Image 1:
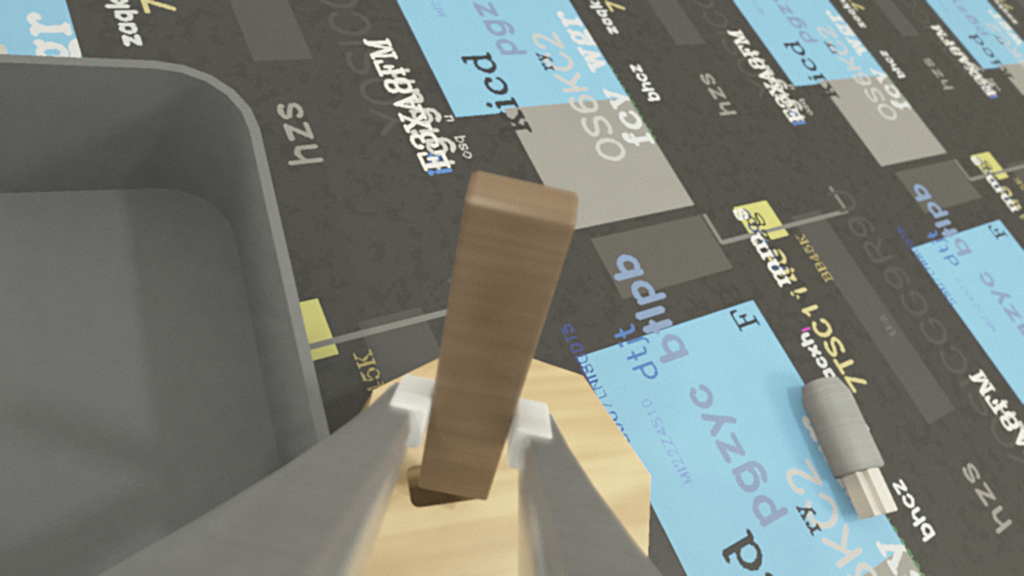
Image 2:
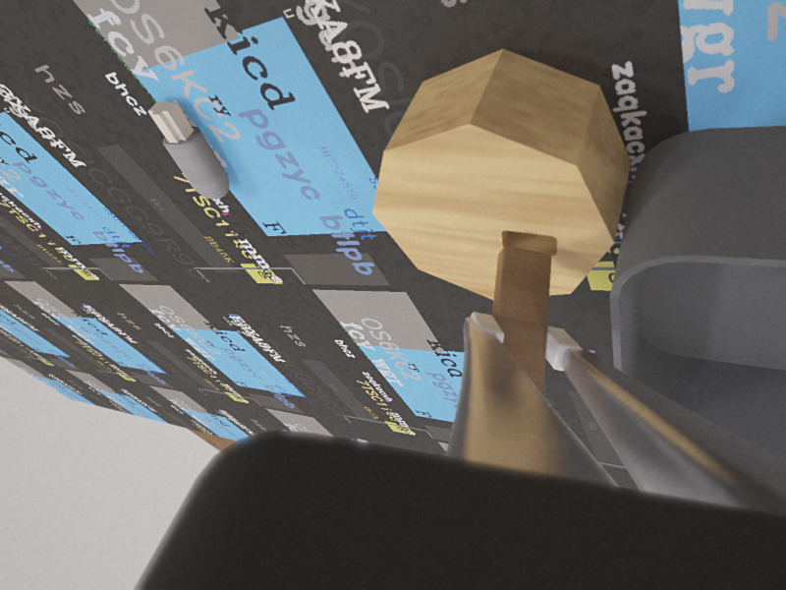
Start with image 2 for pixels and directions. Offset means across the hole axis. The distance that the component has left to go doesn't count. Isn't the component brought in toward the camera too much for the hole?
Yes
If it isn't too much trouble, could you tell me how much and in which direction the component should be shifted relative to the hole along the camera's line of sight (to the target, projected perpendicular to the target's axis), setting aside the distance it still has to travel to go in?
1.2 mm away from the camera
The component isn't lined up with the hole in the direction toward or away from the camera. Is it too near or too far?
Too near
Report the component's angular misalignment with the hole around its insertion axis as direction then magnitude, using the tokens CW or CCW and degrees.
CW 24
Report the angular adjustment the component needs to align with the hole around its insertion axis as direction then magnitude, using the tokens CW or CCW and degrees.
CCW 24
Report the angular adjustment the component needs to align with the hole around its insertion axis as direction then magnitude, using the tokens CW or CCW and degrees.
CCW 24
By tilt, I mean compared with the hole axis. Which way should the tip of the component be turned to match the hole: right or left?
Right
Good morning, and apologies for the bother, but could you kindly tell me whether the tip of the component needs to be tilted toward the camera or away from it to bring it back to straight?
Away
